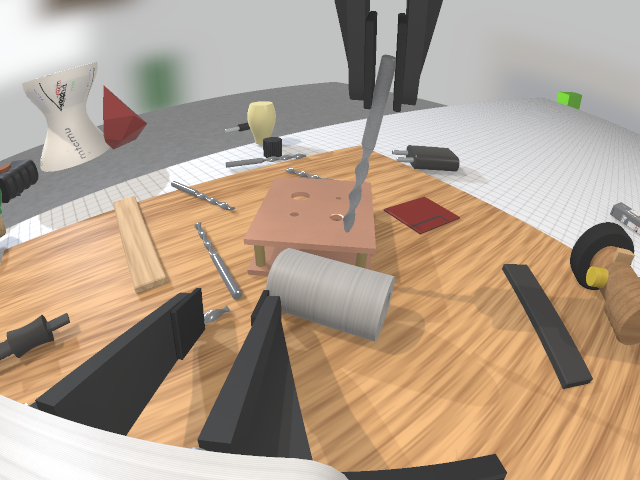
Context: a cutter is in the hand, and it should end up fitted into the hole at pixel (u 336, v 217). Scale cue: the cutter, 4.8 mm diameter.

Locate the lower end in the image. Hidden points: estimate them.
(346, 228)

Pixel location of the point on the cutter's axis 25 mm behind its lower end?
(359, 179)

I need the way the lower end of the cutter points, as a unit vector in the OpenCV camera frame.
[-0.14, 0.69, 0.71]

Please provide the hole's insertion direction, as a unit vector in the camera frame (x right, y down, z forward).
[-0.02, 0.83, 0.55]

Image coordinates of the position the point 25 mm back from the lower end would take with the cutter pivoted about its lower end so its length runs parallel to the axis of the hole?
(350, 172)

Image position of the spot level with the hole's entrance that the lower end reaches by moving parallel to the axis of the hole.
(344, 251)

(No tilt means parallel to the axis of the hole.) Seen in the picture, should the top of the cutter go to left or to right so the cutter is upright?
left

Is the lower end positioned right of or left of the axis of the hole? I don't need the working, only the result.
right

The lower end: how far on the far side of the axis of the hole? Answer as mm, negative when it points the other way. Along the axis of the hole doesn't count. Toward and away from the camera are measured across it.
-29

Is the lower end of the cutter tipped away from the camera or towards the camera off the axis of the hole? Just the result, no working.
away

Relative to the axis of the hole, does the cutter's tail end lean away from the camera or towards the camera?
towards

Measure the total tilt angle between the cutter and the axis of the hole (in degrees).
14
